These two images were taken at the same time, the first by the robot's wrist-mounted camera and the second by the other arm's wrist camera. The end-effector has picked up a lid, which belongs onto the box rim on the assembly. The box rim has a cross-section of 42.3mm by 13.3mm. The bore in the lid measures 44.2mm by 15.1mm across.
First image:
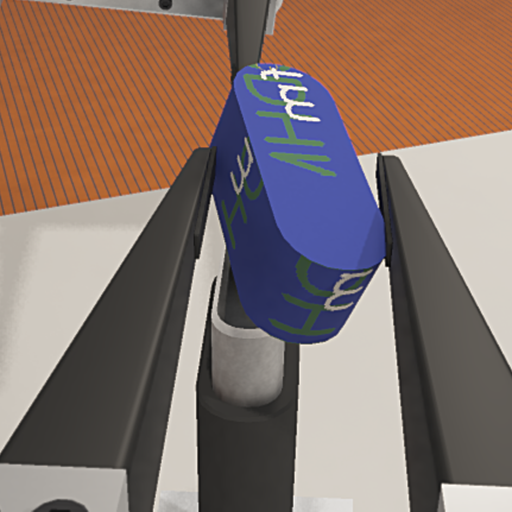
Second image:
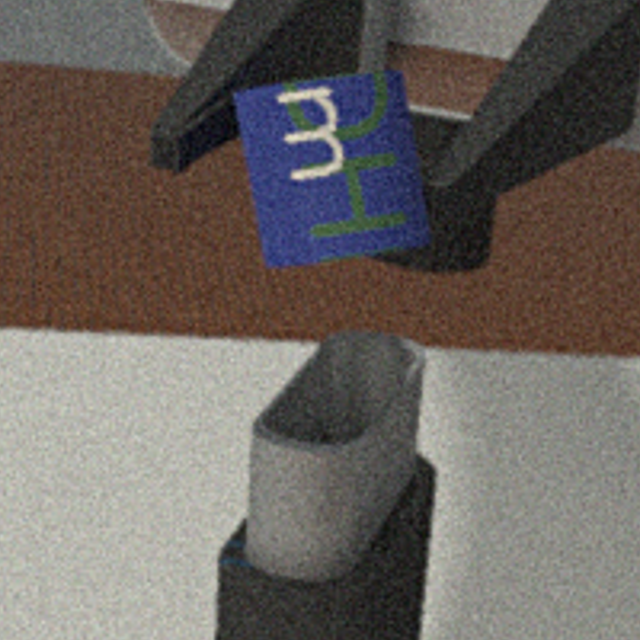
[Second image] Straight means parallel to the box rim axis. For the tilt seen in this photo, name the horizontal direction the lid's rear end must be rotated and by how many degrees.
Right, 14.3°
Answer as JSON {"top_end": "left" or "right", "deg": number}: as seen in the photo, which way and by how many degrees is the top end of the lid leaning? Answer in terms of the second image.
{"top_end": "left", "deg": 14.3}
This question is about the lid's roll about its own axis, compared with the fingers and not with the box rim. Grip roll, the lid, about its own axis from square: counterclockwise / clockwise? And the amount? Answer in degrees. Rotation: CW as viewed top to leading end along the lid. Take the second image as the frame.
16.9 deg counterclockwise
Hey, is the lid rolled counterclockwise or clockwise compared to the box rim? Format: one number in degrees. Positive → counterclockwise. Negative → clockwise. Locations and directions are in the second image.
18.6
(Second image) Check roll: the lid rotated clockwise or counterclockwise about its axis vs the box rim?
Counterclockwise
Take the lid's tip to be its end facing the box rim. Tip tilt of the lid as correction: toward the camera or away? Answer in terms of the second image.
As correction, the tip should be tilted 14.8° away from the camera.
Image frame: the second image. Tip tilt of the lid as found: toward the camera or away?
As found, the tip is tilted 14.8° toward the camera.
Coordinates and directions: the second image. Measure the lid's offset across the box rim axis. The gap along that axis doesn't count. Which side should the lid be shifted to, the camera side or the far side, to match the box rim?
The camera side, 9.6 mm.
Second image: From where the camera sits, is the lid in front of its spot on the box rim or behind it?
behind
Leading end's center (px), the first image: [271, 232]
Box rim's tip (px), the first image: [253, 266]
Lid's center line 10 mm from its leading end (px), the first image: [289, 194]
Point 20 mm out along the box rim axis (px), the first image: [254, 177]
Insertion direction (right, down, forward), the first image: [-0.03, 0.87, 0.50]
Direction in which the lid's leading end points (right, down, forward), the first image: [-0.32, 0.71, 0.63]
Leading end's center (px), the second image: [343, 250]
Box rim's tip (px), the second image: [344, 387]
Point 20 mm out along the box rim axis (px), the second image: [356, 226]
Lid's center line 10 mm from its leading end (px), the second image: [328, 166]
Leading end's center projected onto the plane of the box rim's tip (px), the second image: [335, 358]
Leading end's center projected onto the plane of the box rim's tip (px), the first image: [269, 295]
